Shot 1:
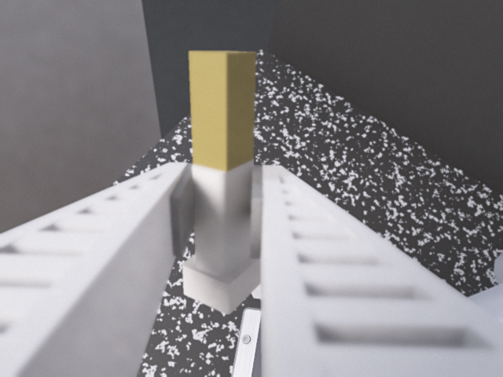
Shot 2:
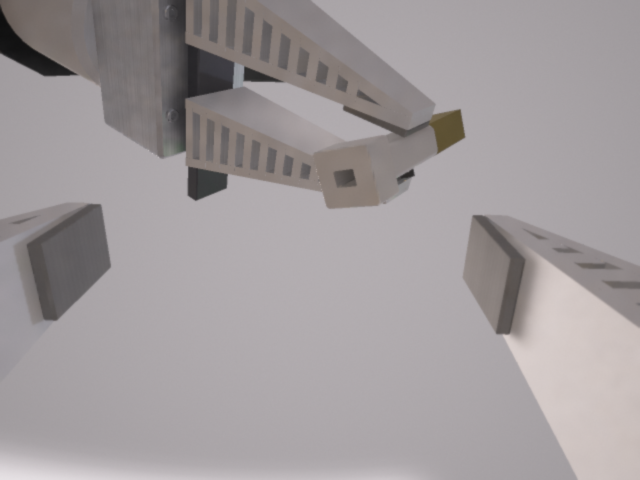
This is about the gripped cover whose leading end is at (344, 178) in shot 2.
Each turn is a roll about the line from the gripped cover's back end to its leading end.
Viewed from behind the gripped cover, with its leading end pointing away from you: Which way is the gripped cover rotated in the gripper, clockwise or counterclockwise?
clockwise
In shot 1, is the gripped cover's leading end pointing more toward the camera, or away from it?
away
